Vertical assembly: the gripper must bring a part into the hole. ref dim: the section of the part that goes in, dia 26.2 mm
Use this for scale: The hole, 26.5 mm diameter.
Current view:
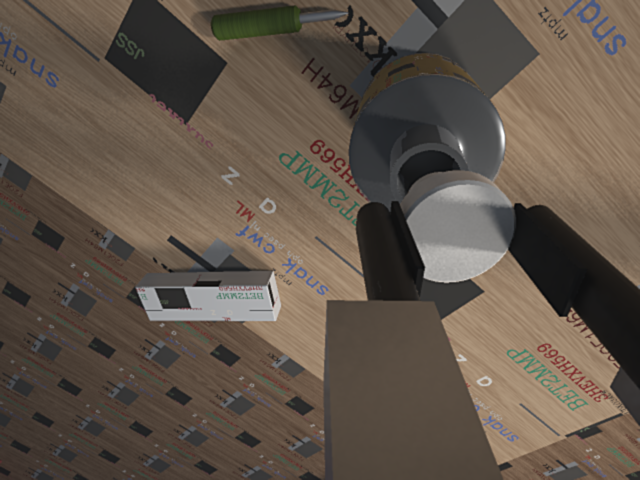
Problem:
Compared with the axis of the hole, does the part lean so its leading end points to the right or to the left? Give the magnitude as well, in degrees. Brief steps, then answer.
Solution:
Leading end at [435, 200]
20 mm back along its center line: [451, 226]
If it were straight, that would be at [441, 227]
The difference has a component of 10.2 px to the right
At about 3.21 px/mm, that's 10.2 / 3.21 = 3.2 mm
Its rear end leans asin(3.2 / 20) = 9° that way, so its leading end points to the left
So: Left, 9°
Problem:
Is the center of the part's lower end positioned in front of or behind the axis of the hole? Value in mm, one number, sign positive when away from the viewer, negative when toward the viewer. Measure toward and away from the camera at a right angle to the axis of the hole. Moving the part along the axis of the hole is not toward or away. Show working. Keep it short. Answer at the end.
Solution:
Leading end at [435, 200], hole at [428, 180]
Gap along the axis ≈ 24.6 mm
Pushed straight in, it lands at [430, 174]
Its miss has a component of 5.2 px toward the viewer
Scale that way ≈ 2.2 px/mm
Offset = 5.2 / 2.2 = 2.4 mm
So: -2.4
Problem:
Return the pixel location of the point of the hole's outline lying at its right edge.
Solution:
[461, 173]
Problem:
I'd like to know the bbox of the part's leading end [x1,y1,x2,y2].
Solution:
[405, 172, 466, 226]
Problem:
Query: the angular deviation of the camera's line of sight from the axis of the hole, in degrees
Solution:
24°
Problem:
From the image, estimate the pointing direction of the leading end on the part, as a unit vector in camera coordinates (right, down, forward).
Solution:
[-0.01, -0.50, 0.86]
